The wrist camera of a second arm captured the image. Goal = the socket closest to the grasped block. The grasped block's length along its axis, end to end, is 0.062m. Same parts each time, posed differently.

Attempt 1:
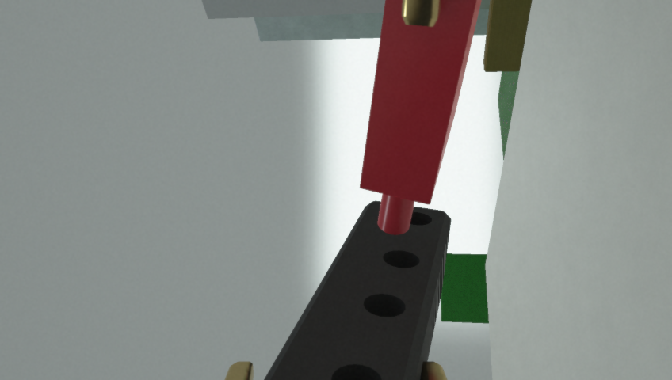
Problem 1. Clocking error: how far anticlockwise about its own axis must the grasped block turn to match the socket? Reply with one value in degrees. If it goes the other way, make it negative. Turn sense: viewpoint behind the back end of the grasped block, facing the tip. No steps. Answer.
0

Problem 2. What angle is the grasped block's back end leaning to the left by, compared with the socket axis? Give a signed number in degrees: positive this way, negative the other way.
-4
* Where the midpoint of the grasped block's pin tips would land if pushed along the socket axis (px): (399, 235)
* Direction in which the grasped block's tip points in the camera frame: [-0.09, 0.81, 0.58]
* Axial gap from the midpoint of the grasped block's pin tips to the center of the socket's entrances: 10.1 mm

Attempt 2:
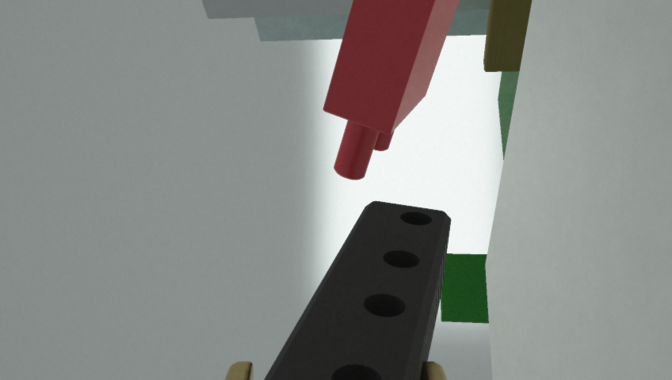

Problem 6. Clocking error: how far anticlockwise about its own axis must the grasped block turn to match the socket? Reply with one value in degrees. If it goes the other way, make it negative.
2

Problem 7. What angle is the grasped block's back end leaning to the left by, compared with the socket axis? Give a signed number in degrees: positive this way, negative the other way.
-13
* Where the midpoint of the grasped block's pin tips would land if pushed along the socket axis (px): (357, 229)
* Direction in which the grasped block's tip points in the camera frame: [-0.27, 0.87, 0.40]
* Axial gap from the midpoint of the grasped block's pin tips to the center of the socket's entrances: 18.7 mm

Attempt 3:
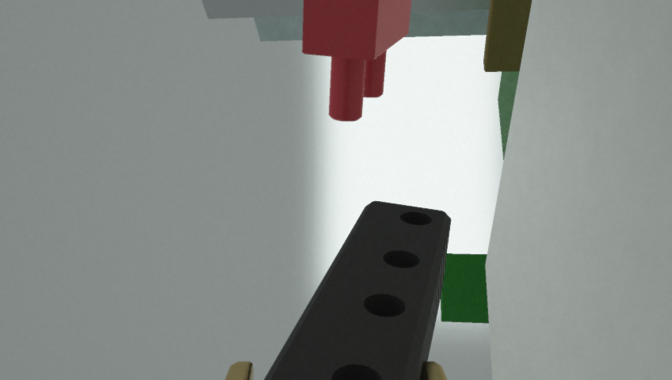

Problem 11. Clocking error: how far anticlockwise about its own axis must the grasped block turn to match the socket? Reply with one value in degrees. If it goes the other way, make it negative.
0

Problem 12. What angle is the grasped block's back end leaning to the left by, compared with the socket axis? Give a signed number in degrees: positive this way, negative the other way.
0
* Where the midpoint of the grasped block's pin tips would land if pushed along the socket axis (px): (350, 226)
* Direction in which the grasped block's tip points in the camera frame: [-0.05, 0.93, 0.37]
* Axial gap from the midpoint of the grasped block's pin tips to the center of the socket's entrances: 31.1 mm

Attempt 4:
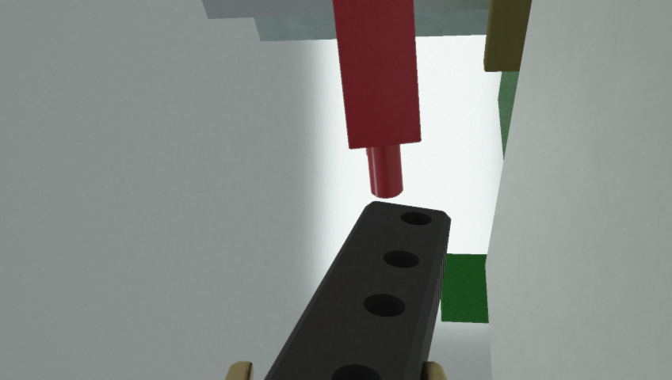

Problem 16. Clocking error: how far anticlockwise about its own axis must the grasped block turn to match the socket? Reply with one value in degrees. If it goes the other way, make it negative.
-15

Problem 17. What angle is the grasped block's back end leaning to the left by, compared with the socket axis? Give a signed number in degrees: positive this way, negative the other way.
9
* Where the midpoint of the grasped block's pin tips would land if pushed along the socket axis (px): (378, 231)
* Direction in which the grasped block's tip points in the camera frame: [0.11, 0.91, 0.40]
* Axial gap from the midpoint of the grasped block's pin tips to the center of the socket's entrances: 15.6 mm

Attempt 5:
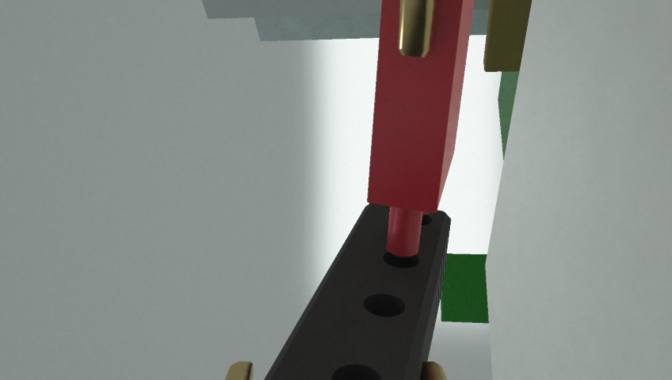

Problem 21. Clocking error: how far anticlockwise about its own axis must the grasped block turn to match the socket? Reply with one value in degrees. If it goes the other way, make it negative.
0

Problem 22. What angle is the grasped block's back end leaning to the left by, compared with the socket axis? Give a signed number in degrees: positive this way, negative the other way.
0
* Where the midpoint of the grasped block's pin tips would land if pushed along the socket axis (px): (409, 237)
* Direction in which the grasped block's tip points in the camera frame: [-0.05, 0.93, 0.37]
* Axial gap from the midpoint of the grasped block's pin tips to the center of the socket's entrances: 2.0 mm

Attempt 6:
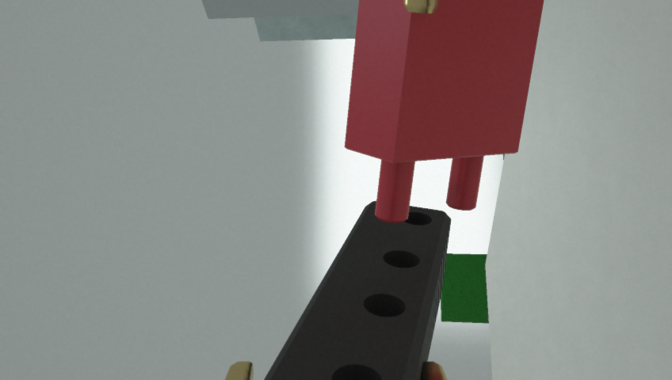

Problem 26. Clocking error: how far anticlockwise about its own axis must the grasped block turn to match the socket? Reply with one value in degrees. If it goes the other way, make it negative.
36

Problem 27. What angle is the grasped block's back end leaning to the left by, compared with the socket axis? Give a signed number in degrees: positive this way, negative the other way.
-1
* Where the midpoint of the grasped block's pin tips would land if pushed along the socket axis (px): (423, 251)
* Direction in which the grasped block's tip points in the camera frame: [-0.10, 0.97, 0.24]
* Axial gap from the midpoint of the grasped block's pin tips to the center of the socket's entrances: 10.0 mm

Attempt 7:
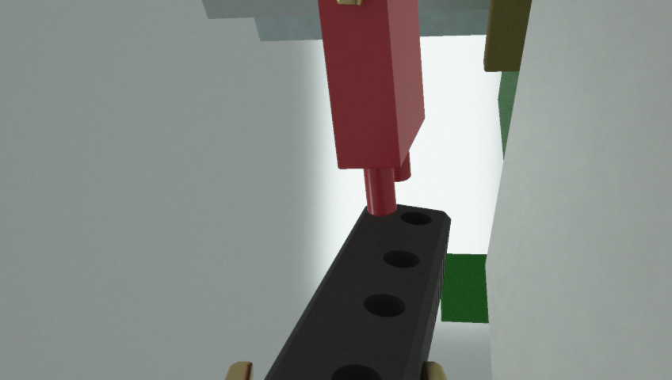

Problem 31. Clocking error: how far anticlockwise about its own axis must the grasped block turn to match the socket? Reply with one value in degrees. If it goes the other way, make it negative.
0

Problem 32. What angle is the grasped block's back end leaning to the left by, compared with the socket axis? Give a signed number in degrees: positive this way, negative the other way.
10
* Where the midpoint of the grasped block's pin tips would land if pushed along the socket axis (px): (389, 213)
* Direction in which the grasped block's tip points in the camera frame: [0.11, 0.93, 0.34]
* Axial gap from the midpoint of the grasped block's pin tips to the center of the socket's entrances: 5.6 mm

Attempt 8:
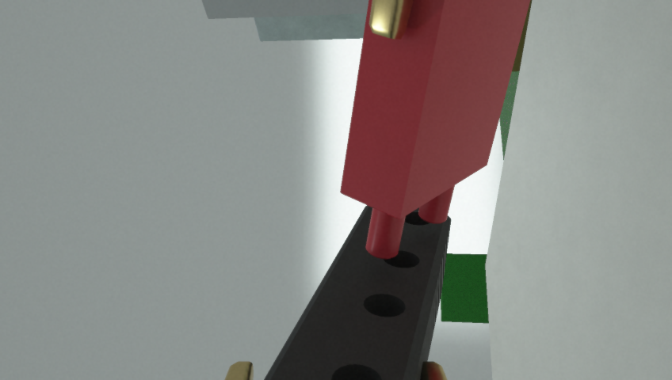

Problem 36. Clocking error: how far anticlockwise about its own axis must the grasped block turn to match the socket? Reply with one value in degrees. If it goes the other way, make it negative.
21

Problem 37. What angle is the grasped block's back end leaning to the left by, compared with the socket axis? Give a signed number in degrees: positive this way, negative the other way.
-5
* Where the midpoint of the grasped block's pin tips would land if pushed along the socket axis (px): (406, 247)
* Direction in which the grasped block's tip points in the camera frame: [-0.13, 0.89, 0.43]
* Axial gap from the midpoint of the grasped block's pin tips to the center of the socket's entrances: 3.7 mm
